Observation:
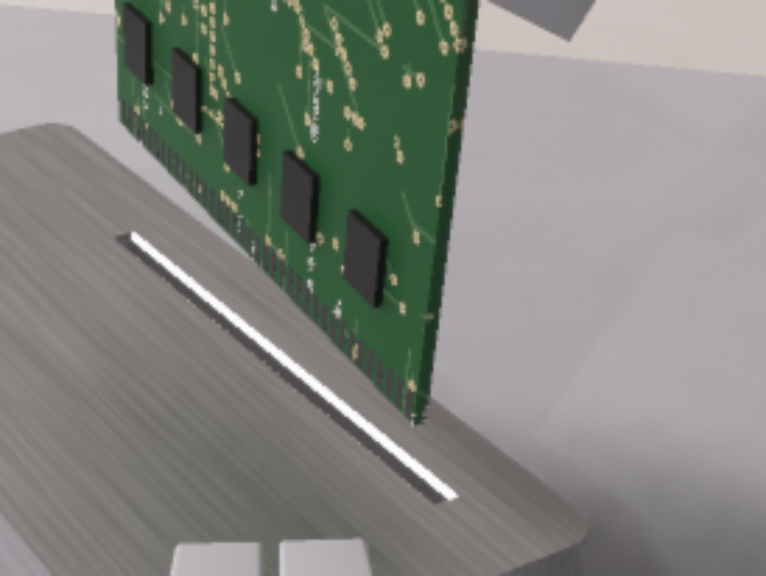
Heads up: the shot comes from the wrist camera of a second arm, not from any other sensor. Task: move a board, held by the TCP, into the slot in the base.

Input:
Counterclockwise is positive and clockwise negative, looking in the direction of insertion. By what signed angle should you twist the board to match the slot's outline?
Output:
+3°
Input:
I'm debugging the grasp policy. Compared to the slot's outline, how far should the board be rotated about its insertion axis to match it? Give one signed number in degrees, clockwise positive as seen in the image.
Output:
-3°
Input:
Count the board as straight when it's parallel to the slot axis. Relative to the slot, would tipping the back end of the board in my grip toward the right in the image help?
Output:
No
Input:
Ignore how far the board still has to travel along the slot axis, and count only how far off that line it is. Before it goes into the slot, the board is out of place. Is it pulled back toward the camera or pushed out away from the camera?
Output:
Pushed out
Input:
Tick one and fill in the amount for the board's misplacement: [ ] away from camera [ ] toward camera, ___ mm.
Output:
Away from camera, 2 mm
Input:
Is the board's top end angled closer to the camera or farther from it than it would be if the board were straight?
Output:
It's angled closer to the camera.
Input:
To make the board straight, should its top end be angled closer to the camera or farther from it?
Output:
It should be angled farther from the camera.
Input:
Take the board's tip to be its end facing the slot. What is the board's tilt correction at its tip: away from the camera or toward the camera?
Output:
The tip needs 4° toward the camera.
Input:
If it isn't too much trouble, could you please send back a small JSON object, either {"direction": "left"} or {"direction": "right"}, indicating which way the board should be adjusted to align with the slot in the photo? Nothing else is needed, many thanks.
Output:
{"direction": "right"}
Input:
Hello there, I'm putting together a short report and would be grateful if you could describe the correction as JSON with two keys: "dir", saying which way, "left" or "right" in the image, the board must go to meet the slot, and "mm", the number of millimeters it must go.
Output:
{"dir": "right", "mm": 1}
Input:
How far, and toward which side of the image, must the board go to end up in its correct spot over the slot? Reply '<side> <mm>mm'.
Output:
right 1mm
